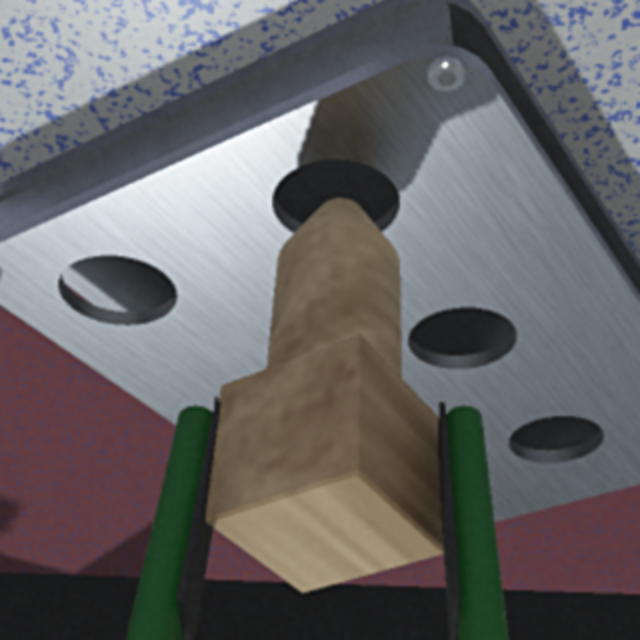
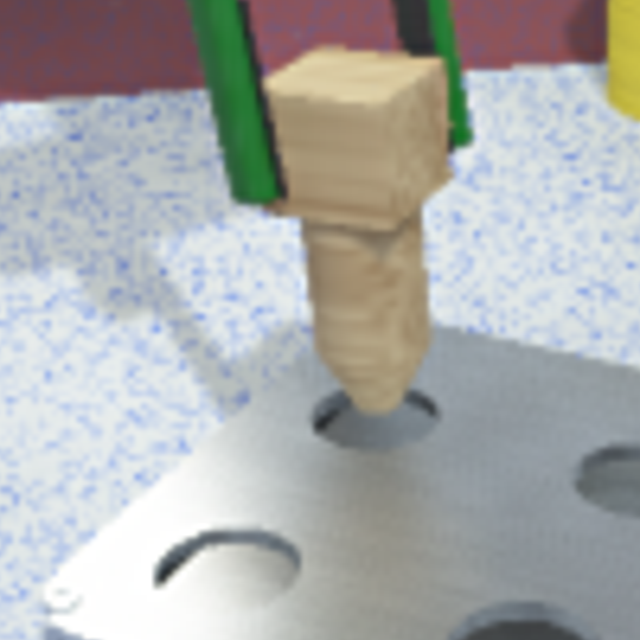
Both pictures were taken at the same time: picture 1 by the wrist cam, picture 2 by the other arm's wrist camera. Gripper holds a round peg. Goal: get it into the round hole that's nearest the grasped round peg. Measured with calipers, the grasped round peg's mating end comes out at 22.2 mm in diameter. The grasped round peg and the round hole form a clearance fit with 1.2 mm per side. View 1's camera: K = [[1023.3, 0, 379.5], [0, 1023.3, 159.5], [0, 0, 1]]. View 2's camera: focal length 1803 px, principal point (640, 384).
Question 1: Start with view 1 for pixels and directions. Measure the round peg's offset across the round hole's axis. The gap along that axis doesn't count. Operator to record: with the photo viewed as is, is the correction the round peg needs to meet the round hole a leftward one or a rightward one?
Leftward

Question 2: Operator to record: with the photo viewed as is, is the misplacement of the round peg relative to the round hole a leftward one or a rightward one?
Rightward

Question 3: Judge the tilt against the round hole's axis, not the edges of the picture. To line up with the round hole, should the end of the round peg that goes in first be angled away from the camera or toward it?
toward

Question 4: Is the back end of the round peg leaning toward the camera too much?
Yes

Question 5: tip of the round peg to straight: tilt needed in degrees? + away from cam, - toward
-4°
